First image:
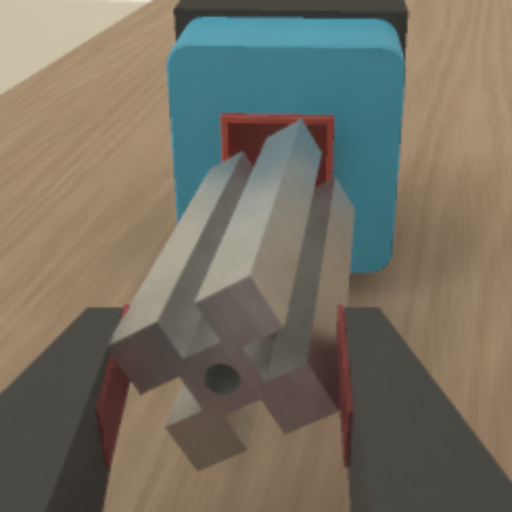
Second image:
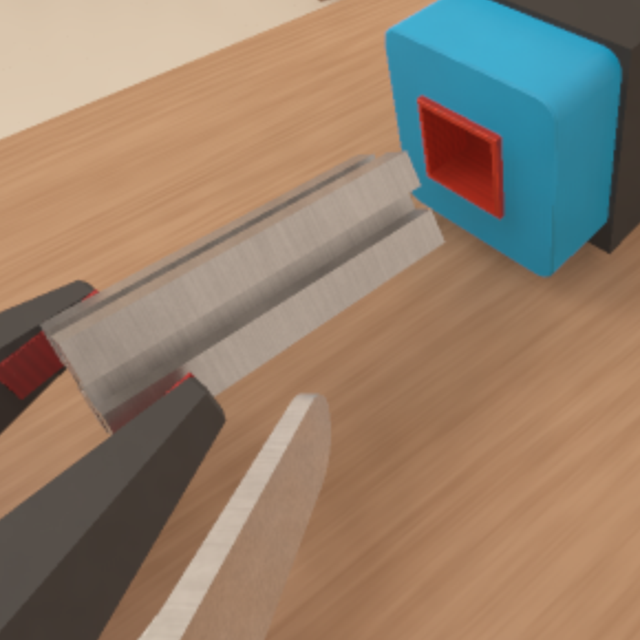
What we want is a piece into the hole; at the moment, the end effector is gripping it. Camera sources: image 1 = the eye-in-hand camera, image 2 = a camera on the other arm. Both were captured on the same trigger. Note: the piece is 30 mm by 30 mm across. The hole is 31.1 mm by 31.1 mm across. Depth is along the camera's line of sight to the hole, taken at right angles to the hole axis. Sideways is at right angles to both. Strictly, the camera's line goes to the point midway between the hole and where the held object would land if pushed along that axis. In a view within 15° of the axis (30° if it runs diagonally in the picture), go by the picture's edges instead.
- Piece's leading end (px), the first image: (282, 189)
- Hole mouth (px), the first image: (277, 169)
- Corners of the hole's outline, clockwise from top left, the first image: (227, 122), (327, 124), (324, 214), (230, 212)
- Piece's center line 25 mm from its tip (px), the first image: (271, 222)
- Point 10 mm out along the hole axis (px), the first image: (275, 182)
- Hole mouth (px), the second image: (458, 160)
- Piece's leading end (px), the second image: (399, 197)
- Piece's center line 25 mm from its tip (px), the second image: (333, 236)
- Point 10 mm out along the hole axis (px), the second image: (437, 175)
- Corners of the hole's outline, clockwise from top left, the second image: (421, 106), (491, 143), (494, 212), (429, 174)
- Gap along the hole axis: 29.7 mm
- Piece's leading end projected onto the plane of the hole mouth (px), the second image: (464, 148)
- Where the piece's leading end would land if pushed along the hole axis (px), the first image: (287, 149)
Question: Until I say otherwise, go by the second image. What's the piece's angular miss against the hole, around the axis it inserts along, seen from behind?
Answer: 31 degrees counterclockwise
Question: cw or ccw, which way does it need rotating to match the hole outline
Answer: cw
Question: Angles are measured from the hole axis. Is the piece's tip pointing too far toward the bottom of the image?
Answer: Yes
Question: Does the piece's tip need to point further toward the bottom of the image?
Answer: No
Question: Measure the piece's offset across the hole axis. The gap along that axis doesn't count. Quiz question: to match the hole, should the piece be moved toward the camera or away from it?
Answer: Away from it
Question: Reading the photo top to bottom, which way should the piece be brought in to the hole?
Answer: Toward the bottom
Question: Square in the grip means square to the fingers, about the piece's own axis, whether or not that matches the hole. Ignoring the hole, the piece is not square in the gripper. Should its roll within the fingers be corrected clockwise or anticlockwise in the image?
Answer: Clockwise
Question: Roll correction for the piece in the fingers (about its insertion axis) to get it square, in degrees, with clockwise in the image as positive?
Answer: 31°
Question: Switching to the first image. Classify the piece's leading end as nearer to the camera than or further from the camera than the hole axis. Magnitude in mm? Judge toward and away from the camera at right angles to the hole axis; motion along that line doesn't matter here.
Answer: 7.3 mm nearer
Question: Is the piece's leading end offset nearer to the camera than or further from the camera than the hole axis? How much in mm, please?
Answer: 7.3 mm nearer
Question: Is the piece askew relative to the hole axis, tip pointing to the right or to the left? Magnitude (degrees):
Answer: 4° right
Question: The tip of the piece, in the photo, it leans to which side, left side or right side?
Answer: right
